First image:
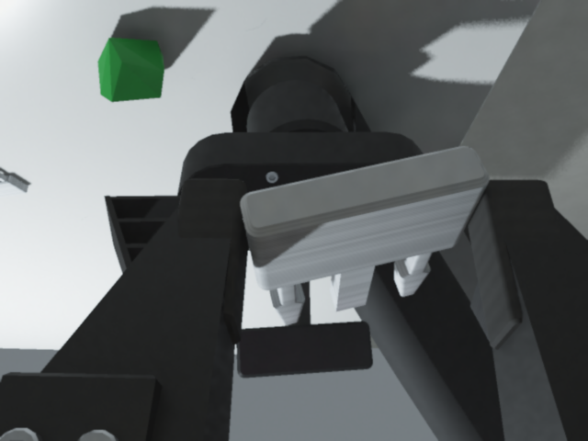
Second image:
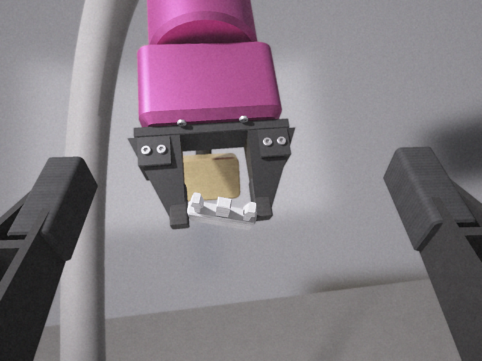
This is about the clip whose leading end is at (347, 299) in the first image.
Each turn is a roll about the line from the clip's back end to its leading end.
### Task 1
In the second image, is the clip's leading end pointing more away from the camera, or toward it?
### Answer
toward

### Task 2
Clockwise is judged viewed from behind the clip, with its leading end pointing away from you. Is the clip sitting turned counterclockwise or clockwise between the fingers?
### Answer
counterclockwise

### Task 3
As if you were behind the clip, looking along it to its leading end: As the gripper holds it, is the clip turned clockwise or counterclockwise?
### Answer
counterclockwise
